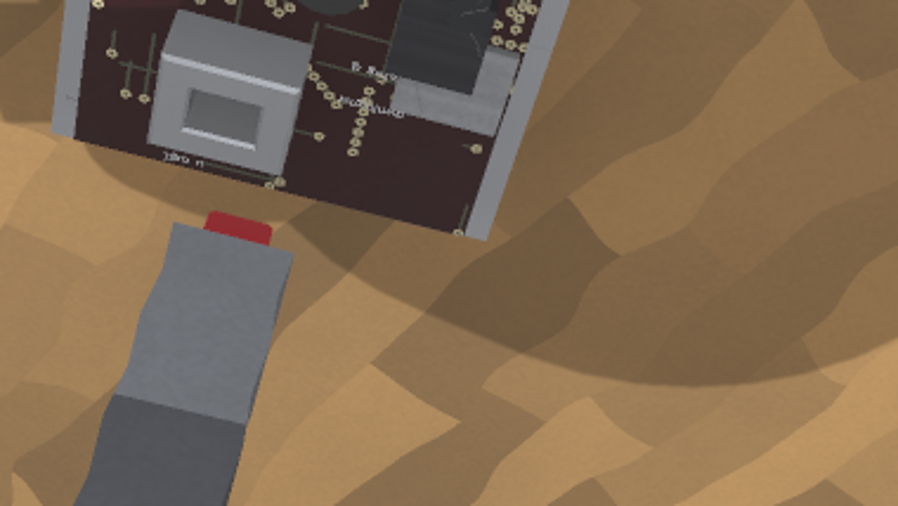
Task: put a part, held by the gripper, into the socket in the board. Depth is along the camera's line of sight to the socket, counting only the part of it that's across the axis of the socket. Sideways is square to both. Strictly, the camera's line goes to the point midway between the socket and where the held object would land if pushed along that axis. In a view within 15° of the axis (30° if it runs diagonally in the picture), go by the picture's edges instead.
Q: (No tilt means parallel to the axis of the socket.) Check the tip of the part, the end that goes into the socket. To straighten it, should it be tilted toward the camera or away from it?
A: Toward the camera

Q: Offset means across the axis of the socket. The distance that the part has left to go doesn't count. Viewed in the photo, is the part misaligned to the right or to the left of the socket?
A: Right

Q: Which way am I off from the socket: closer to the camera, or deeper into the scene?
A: Deeper into the scene.
